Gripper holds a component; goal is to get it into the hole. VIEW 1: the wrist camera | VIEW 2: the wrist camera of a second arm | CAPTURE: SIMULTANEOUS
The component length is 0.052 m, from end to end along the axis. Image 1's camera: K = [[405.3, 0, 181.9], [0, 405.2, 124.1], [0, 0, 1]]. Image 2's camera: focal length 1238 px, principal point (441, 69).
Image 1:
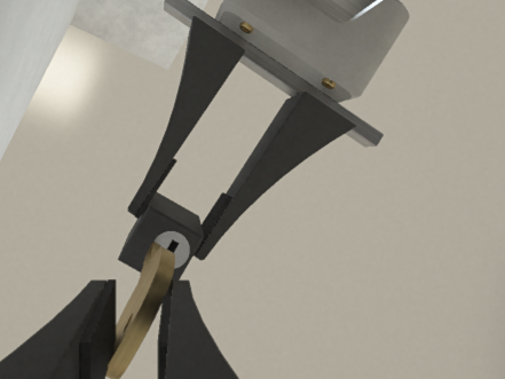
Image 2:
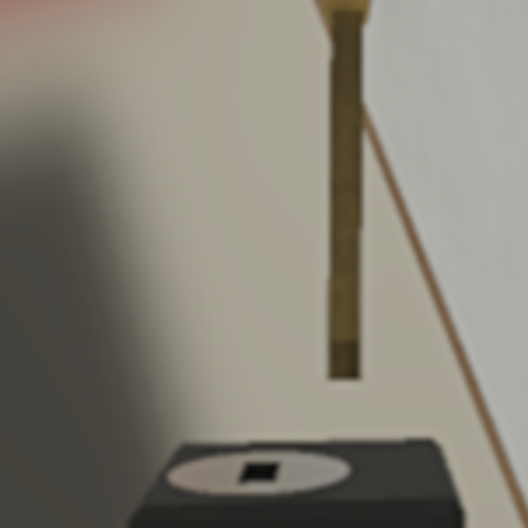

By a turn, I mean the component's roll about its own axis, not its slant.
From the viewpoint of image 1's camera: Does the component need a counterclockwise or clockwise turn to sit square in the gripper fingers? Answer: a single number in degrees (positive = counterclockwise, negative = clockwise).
29.0

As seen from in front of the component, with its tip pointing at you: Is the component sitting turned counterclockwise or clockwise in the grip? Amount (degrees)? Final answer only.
29.0 degrees counterclockwise

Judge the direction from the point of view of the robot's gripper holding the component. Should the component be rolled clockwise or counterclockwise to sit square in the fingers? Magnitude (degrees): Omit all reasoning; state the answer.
29.0 degrees counterclockwise

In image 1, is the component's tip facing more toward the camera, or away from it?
away

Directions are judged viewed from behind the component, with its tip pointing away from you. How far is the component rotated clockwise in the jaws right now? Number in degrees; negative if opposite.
29.0
